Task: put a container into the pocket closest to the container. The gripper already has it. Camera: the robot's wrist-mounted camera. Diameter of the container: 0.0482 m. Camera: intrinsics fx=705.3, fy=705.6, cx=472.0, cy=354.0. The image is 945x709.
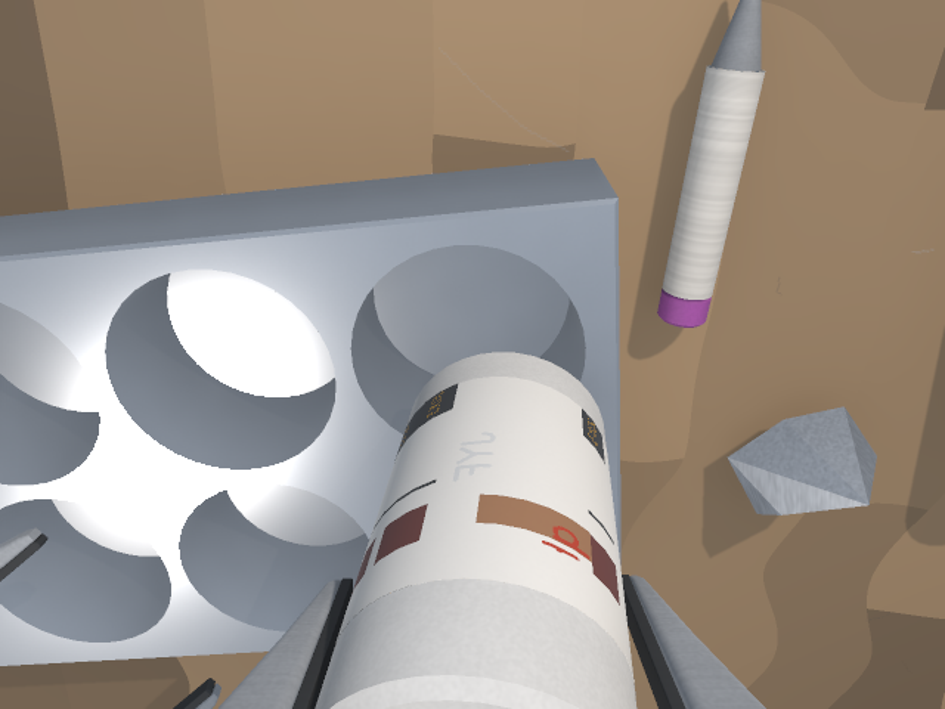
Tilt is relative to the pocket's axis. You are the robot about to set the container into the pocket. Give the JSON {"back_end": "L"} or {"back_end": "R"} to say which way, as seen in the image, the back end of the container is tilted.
{"back_end": "L"}
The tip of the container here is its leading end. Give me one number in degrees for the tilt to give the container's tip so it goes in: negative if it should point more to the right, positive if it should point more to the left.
+4°
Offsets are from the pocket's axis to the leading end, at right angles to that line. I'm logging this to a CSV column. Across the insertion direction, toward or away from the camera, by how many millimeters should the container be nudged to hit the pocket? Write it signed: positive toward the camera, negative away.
19.2
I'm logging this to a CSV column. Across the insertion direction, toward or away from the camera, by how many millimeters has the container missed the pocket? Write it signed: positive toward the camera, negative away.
-19.2
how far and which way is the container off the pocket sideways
9.3 mm right
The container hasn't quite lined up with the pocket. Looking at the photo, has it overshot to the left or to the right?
It has overshot to the right.
